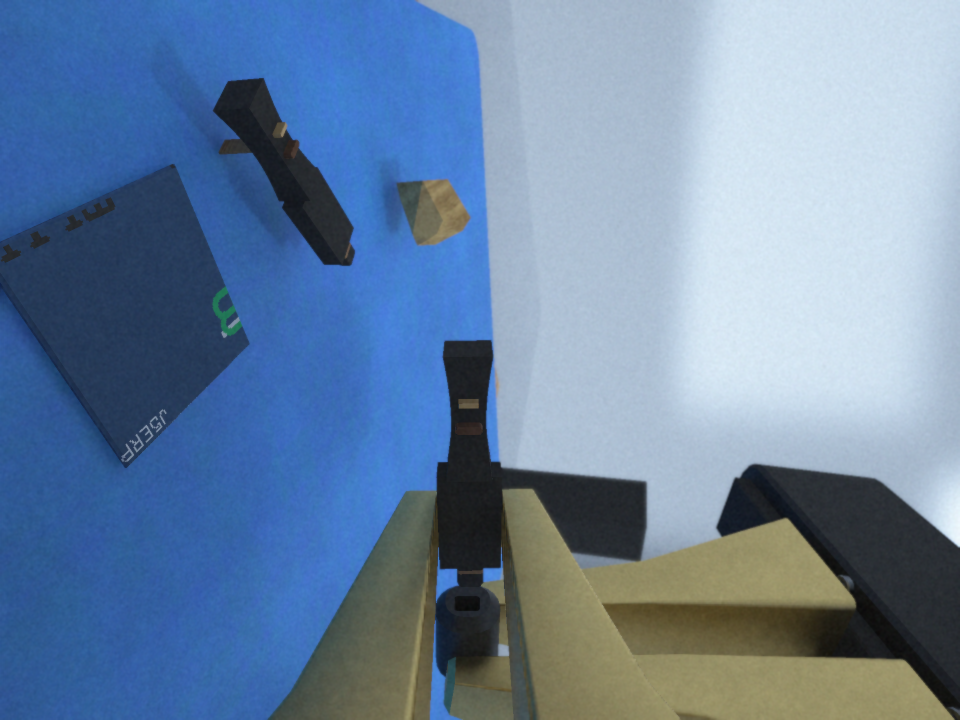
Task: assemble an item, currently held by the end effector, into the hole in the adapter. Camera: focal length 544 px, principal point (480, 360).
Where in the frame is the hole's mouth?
(467, 603)
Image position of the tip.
(470, 580)
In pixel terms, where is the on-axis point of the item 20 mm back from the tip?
(469, 496)
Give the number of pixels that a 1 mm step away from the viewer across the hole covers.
3.8
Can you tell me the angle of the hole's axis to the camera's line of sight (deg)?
44
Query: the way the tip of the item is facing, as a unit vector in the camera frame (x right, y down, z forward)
[0.00, 0.93, 0.37]
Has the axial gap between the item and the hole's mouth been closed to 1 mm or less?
No
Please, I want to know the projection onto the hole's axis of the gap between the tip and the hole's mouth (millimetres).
7.9
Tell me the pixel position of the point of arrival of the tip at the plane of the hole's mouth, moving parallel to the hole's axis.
(469, 611)
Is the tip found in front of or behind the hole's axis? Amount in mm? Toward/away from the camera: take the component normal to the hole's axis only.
2.1 mm in front
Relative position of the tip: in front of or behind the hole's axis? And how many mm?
2.1 mm in front
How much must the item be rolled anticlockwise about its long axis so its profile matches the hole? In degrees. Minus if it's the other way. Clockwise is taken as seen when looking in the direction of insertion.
-1
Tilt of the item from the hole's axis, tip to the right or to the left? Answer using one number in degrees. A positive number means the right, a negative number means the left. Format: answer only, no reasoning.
1
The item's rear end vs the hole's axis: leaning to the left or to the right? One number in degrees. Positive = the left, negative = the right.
1
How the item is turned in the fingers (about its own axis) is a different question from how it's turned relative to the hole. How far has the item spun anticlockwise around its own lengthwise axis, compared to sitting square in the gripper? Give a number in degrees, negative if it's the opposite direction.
0
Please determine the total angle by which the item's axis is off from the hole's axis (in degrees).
1
